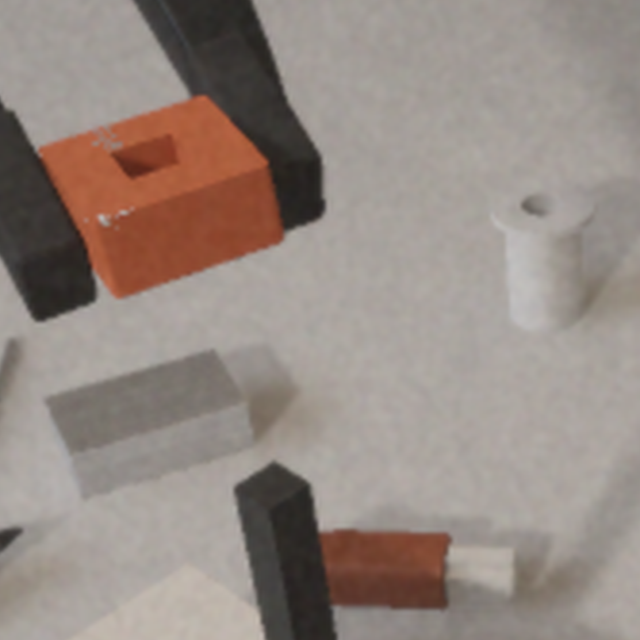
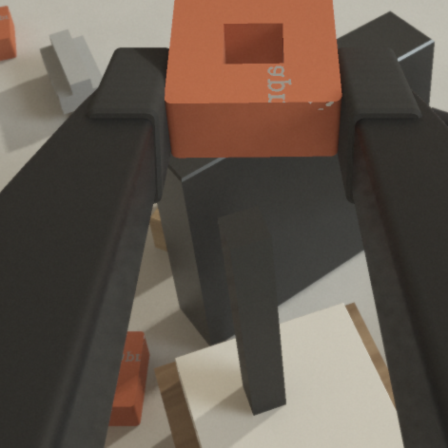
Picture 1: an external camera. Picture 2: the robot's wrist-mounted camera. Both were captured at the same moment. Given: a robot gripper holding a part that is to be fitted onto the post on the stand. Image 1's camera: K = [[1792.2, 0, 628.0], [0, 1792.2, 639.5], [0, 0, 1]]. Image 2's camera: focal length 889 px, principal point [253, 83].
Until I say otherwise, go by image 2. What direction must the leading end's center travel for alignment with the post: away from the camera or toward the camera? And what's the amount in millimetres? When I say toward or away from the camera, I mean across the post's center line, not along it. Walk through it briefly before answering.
Image 2: leading end at [254, 98], post at [244, 227]
Image 1: leading end at [172, 232], post at [271, 484]
Let g be the gap along the axis, d the offset away from image 2's camera, and s the offset to the right in image 2
s ≈ 4.0 mm
In image 2 it looks 18.9 mm out along the axis: 0.63 g + 0.77 d - 0.01 s = 18.9
In image 1 it looks 35.1 mm out along the axis: 0.78 g - 0.59 d - 0.22 s = 35.1
Solving: g = 40.0 mm, d = -8.1 mm
So: away, 8.1 mm
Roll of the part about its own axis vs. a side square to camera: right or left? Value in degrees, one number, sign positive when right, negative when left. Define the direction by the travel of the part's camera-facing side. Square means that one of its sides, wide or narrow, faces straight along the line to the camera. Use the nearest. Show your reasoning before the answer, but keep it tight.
Across its leading end, its midline runs from [176, 99] to [333, 97]
Square to the camera, that would run from [176, 100] to [333, 96]
So it's rolled about 1° left
So: -1
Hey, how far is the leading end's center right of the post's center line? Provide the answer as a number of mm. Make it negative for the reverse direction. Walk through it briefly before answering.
Leading end at [254, 98], post at [244, 227]
Gap along the axis ≈ 40.0 mm
Pushed straight on, it lands at [269, 260]
Its miss has a component of 21.8 px right
Scale that way ≈ 5.43 px/mm
Offset = 21.8 / 5.43 = 4.0 mm
So: 4.0
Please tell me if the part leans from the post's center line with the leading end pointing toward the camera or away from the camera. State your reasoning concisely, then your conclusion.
Leading end at [254, 98]
10 mm back along its center line: [253, 49]
If it were straight, that would be at [249, 47]
The difference has a component of 2.2 px toward the camera
At about 4.43 px/mm, that's 2.2 / 4.43 = 0.5 mm
Its top leans asin(0.5 / 10) = 3° that way, so its leading end points away from the camera
So: away
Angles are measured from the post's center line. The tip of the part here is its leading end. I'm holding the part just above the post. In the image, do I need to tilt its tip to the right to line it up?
Yes
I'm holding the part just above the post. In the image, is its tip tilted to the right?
No
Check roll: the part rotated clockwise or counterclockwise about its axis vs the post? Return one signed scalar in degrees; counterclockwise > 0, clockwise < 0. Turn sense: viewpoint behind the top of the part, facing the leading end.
-19
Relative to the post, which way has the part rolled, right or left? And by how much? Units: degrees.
left, 19°
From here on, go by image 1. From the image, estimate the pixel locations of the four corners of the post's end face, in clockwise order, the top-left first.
[232, 486], [274, 460], [310, 482], [268, 510]
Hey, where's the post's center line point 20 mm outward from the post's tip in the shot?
[250, 373]
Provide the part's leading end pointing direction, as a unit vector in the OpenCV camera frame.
[0.07, 0.72, 0.69]
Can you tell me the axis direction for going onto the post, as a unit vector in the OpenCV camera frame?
[0.01, 0.71, 0.70]
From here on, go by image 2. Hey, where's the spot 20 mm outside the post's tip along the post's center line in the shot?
[235, 153]
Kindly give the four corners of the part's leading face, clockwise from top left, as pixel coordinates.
[180, 47], [328, 45], [338, 157], [170, 159]
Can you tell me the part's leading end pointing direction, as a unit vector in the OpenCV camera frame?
[0.02, 0.71, 0.70]
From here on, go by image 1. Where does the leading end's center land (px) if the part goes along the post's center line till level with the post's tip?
[222, 466]
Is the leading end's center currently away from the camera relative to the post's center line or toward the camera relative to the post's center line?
away
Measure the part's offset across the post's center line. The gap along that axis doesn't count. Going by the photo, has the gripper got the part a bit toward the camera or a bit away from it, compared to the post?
A bit away from the camera, 6.3 mm.
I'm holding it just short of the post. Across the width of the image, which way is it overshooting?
To the left.
